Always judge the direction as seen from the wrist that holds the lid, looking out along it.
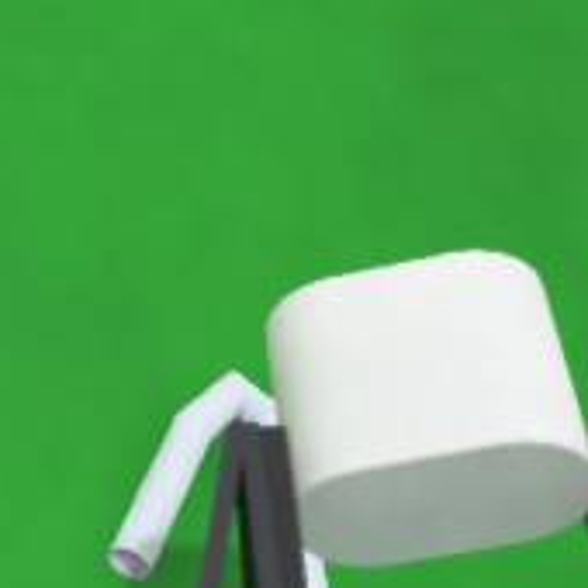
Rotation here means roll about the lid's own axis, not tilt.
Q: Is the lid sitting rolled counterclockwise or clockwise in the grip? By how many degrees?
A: Counterclockwise, 18.6 deg
